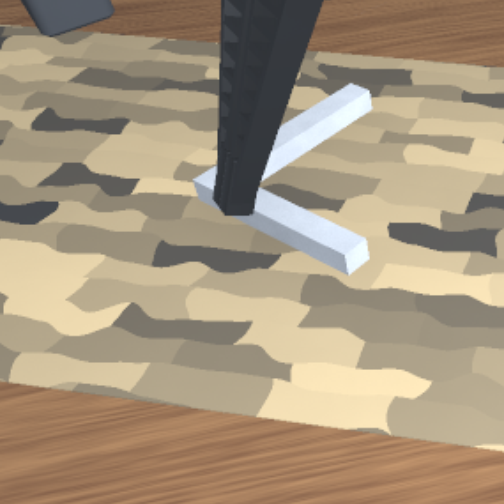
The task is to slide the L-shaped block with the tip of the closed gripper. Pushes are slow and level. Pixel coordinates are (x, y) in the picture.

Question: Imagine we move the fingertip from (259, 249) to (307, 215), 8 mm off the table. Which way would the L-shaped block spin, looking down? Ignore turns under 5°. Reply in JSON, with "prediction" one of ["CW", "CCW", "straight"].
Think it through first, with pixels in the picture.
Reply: In the picture, it goes mostly right.
The center of mass is at (289, 175).
The push's line passes below the center of mass.
Pushing right, below the center of mass, turns it counterclockwise.
Answer: {"prediction": "CCW"}
